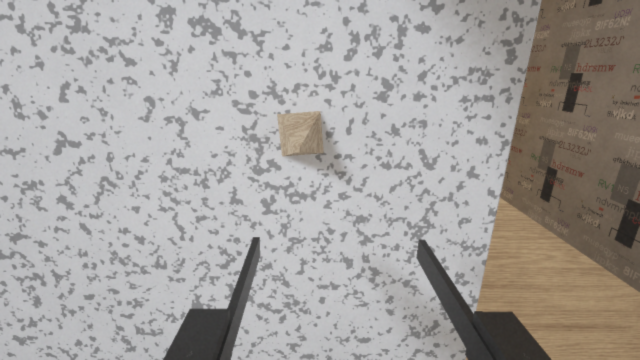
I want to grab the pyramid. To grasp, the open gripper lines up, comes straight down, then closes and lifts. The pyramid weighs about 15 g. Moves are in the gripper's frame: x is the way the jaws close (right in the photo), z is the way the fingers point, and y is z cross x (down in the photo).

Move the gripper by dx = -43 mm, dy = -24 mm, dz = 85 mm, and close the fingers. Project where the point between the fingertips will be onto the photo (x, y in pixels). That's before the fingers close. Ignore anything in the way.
[273, 159]

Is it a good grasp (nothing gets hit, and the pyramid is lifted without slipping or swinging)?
No.

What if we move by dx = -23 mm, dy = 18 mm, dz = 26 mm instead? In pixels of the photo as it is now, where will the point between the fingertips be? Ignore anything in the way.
[297, 250]

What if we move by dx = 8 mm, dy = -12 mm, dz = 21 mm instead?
[352, 210]

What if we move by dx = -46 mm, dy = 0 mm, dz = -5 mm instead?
[247, 250]

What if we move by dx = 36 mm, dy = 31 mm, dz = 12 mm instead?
[395, 283]
